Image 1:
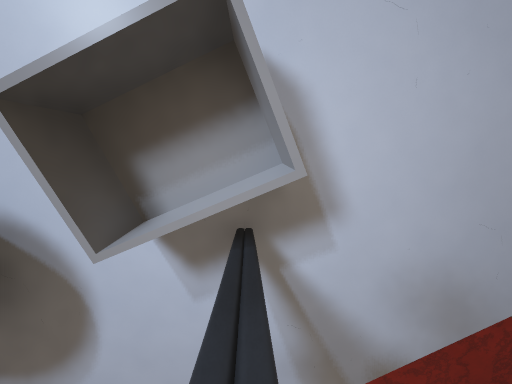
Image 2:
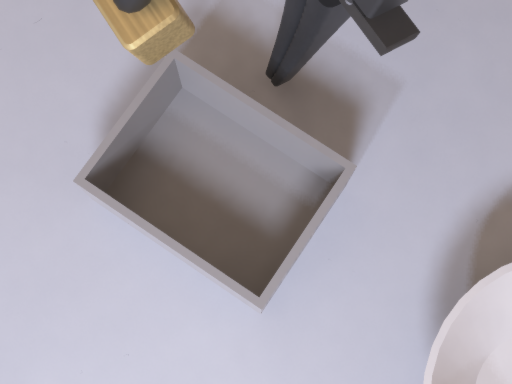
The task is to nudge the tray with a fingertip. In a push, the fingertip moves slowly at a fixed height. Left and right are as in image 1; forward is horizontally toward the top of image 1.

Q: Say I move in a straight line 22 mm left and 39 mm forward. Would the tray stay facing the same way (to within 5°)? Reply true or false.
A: true

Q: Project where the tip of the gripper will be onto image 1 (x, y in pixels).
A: (208, 175)

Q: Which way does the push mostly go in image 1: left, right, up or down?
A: up

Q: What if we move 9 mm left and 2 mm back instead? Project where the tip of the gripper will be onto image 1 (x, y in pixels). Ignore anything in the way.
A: (231, 236)

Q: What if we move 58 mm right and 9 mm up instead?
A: (337, 239)
